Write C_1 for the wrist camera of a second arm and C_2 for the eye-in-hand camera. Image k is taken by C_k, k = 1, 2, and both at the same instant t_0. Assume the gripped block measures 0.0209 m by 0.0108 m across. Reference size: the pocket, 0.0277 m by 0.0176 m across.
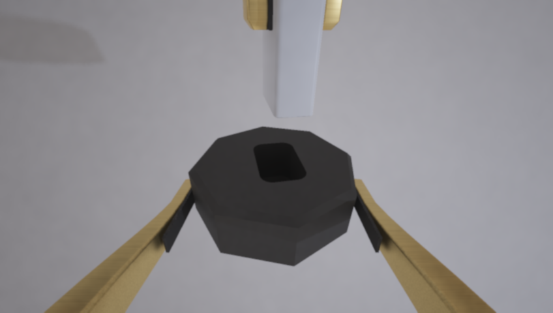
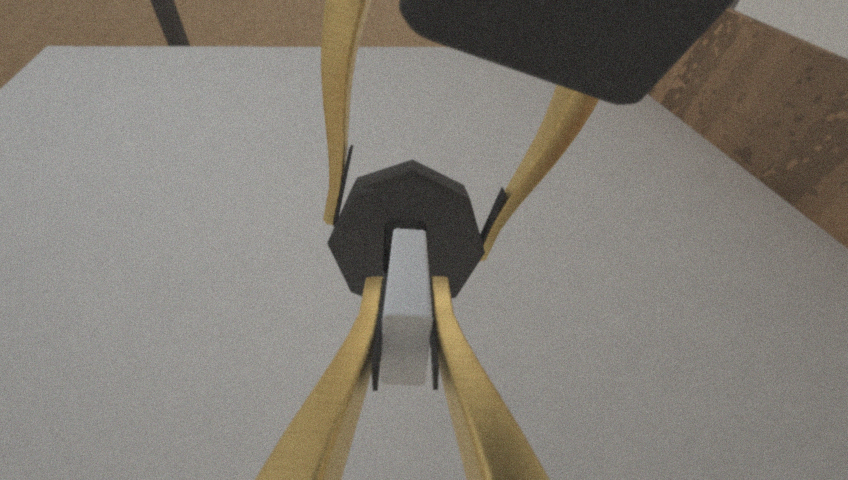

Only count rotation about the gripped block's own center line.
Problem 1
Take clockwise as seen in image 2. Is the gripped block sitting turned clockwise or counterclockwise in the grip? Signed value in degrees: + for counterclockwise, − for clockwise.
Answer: -4.0

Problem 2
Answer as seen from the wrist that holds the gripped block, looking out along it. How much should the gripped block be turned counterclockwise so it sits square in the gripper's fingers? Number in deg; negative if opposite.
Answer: 4.0

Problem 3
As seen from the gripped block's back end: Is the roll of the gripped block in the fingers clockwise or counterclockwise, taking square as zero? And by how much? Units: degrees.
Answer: Clockwise, 4.0°
